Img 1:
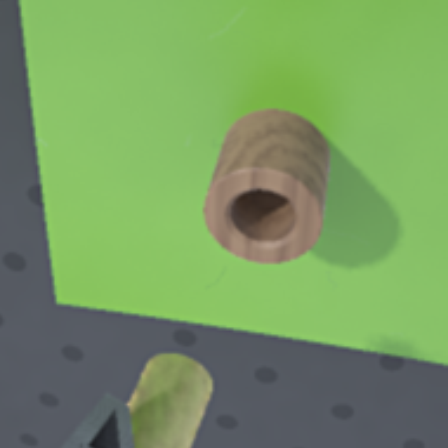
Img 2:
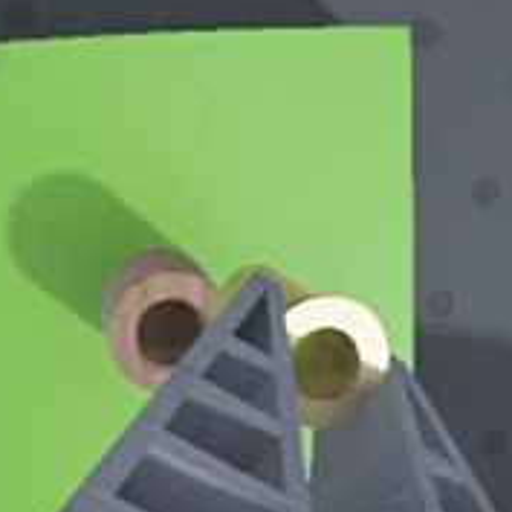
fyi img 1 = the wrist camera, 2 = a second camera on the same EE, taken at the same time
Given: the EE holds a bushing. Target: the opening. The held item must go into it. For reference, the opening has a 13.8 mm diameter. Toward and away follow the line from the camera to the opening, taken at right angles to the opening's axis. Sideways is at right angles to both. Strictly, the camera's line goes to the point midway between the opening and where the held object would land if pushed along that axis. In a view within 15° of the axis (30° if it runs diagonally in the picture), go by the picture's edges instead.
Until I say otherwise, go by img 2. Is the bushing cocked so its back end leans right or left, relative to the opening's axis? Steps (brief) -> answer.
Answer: Leading end at (255, 305)
30 mm back along its center line: (318, 359)
If it were straight, that would be at (298, 357)
The difference has a component of 16.9 px right
At about 7.47 px/mm, that's 16.9 / 7.47 = 2.3 mm
Its back end leans asin(2.3 / 30) = 4° that way, so its leading end points left
Answer: right
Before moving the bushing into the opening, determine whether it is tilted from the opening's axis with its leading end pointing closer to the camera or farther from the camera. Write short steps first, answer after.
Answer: Leading end at (255, 305)
30 mm back along its center line: (318, 359)
If it were straight, that would be at (298, 357)
The difference has a component of 12.6 px farther from the camera
At about 7.0 px/mm, that's 12.6 / 7.0 = 1.8 mm
Its back end leans asin(1.8 / 30) = 3° that way, so its leading end points closer to the camera
Answer: closer
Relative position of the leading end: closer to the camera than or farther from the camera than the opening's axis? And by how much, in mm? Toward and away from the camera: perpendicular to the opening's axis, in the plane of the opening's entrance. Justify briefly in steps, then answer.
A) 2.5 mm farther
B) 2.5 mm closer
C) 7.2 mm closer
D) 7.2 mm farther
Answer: Img 2: leading end at (255, 305), opening at (171, 334)
Img 1: leading end at (178, 378), opening at (262, 219)
Let g be the gap along the axis, d the offset away from img 2's camera, and s the offset to the right in img 2
s ≈ 15.2 mm
In img 2 it looks 1.2 mm out along the axis: 0.28 g + 0.95 d - 0.13 s = 1.2
In img 1 it looks 33.0 mm out along the axis: 0.61 g - 0.66 d + 0.43 s = 33.0
Solving: g = 35.6 mm, d = -7.2 mm
Answer: C
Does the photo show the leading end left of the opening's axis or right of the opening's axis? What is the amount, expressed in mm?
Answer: 15.2 mm right
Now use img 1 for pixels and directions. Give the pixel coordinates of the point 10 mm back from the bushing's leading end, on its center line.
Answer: (162, 417)
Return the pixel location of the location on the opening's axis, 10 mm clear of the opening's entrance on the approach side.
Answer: (255, 248)
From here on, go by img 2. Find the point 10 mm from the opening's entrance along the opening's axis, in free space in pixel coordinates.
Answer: (177, 348)
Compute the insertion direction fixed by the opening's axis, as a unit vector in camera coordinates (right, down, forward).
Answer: [-0.23, -0.26, 0.94]
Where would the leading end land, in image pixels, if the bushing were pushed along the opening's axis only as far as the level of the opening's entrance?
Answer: (220, 262)
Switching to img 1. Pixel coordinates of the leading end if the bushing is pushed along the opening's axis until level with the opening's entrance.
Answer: (211, 260)
